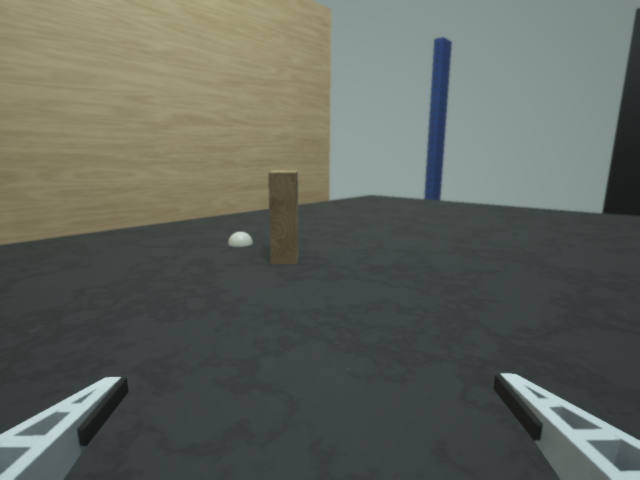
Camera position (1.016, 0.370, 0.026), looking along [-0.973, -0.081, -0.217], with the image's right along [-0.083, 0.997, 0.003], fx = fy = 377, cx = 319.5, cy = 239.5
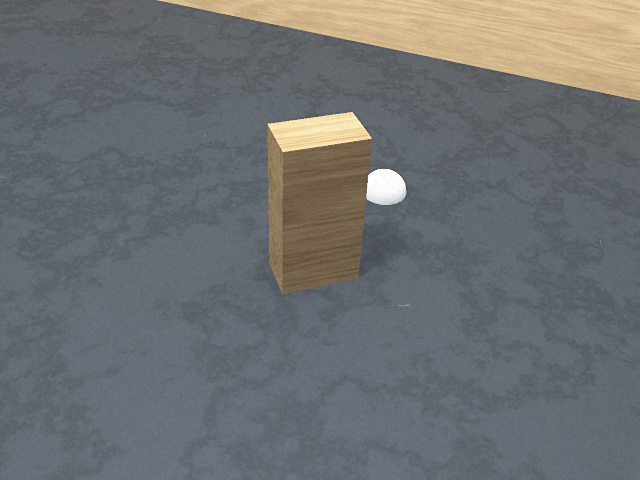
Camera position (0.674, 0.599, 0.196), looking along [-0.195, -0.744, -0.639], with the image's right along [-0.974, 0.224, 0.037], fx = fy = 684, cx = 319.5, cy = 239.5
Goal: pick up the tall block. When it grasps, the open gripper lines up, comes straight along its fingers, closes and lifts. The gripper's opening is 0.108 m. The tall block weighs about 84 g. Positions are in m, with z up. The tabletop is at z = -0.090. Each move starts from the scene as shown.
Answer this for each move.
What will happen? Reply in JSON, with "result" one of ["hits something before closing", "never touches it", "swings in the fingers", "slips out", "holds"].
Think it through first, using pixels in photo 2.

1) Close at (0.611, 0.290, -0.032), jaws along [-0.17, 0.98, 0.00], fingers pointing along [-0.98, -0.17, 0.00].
Open fingertips: (259, 145) and (328, 251)
Their height above the table: 0.058 m
Way in: clear.
The fingers overlap it by 0.012 m from their tips.
Width at the pads: 0.030 m
Once gripped, the pads press on it about 5° from head-on.
Weight: about 84 g
Center of mass: (316, 206)
The pads can hold that.
Answer: {"result": "holds"}

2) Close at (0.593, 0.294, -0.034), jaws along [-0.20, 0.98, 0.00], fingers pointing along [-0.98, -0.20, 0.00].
Open fingertips: (286, 149) and (366, 255)
Their height above the table: 0.056 m
Way in: clear.
The fingers overlap it by 0.029 m from their tips.
Width at the pads: 0.029 m
Once gripped, the pads press on it head-on.
Weight: about 84 g
Center of mass: (316, 206)
The pads can hold that.
Answer: {"result": "holds"}

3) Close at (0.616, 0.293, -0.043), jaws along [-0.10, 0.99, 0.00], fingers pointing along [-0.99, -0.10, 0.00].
Open fingertips: (259, 162) and (313, 273)
Their height above the table: 0.047 m
Way in: clear.
The fingers overlap it by 0.006 m from their tips.
Width at the pads: 0.028 m
Once gripped, the pads press on it head-on.
Weight: about 84 g
Center of mass: (316, 206)
The pads can hold that.
Answer: {"result": "holds"}

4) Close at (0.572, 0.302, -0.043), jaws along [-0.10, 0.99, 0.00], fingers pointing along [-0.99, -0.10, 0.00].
Open fingertips: (330, 162) and (399, 273)
Their height above the table: 0.047 m
Way in: clear.
The fingers overlap it by 0.049 m from their tips.
Width at the pads: 0.030 m
Once gripped, the pads press on it head-on.
Weight: about 84 g
Center of mass: (316, 206)
The pads can hold that.
Answer: {"result": "holds"}

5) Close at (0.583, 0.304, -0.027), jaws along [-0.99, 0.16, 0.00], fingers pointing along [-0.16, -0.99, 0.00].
Open fingertips: (247, 195) and (441, 194)
Their height above the table: 0.063 m
Way in: clear.
The fingers overlap it by 0.013 m from their tips.
They meet a corner or a slope.
That's too steep for friction to hold.
Answer: {"result": "slips out"}
